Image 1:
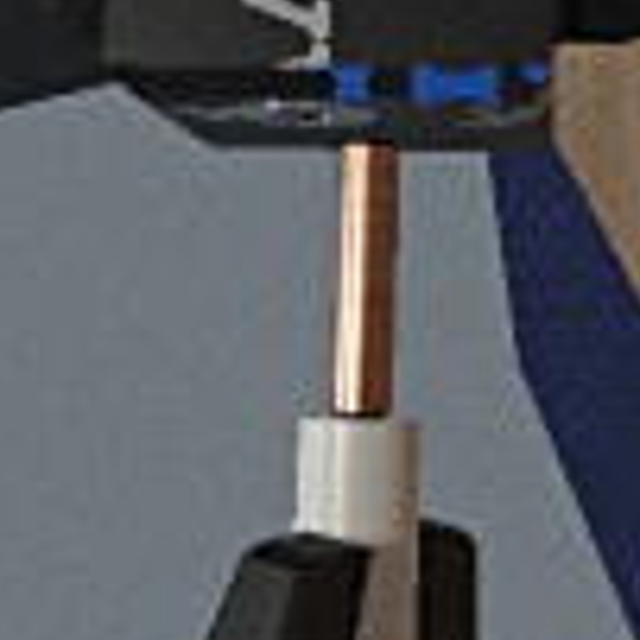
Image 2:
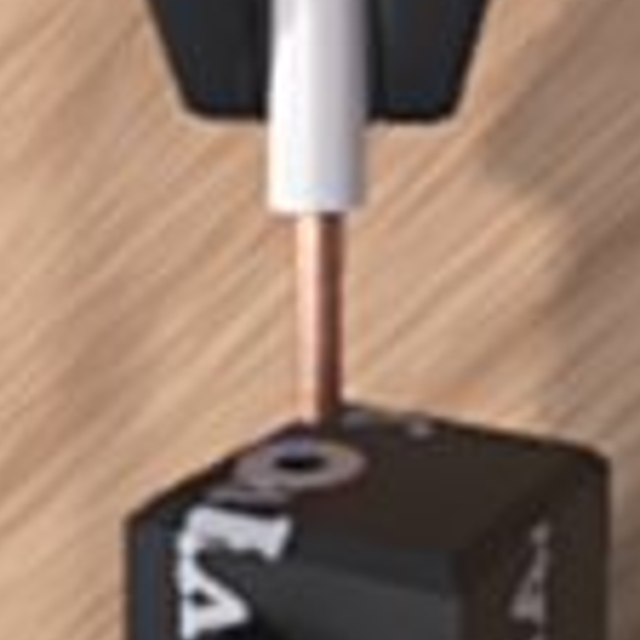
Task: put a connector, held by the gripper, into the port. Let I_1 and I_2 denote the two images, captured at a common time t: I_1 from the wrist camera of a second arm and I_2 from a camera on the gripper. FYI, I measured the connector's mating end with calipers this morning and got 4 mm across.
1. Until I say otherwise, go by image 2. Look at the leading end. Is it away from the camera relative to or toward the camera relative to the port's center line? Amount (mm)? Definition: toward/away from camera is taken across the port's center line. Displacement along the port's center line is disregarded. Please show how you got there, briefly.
Image 2: leading end at (318, 419), port at (300, 463)
Image 1: leading end at (371, 140), port at (306, 114)
Let g be the gap along the axis, d the offset away from image 2's camera, and s the offset to the right in image 2
s ≈ 1.4 mm
In image 2 it looks 3.4 mm out along the axis: 0.94 g + 0.35 d = 3.4
In image 1 it looks 4.4 mm across the axis (right is positive): 0.75 d + 0.66 s = 4.4
Solving: g = 1.9 mm, d = 4.6 mm
Final answer: 4.6 mm away
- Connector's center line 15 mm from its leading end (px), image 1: (362, 371)
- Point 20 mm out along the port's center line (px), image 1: (291, 419)
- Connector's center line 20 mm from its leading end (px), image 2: (320, 178)
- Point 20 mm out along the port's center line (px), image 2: (301, 213)
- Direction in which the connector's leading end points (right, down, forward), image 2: [-0.02, 0.99, 0.11]
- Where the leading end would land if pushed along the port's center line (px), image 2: (318, 442)
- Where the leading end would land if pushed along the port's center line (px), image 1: (372, 111)
